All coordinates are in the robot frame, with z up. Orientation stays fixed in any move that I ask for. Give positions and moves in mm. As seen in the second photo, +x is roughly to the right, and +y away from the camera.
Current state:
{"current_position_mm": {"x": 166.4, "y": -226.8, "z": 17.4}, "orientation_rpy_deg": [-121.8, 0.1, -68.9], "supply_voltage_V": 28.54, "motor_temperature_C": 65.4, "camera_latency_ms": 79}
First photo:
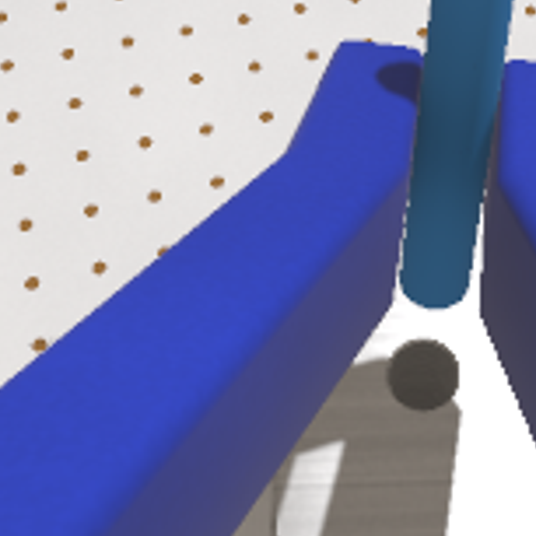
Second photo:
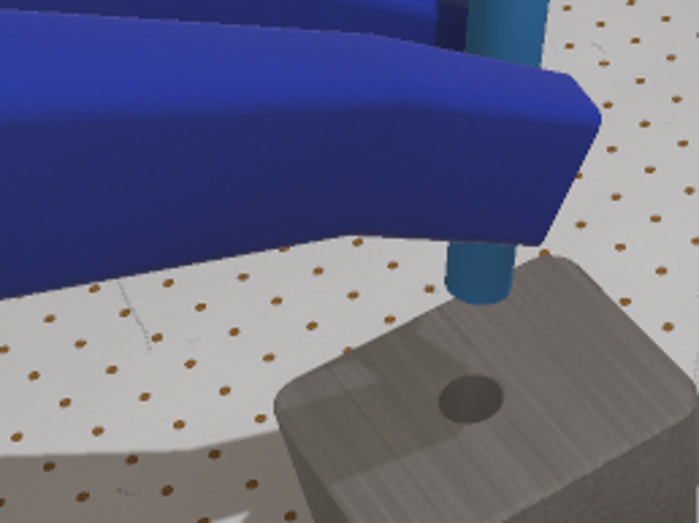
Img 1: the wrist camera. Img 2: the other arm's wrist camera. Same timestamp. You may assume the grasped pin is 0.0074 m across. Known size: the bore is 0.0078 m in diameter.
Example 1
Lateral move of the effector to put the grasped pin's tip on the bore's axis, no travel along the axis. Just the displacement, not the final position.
{"x": -3.1, "y": -1.4, "z": 0.0}
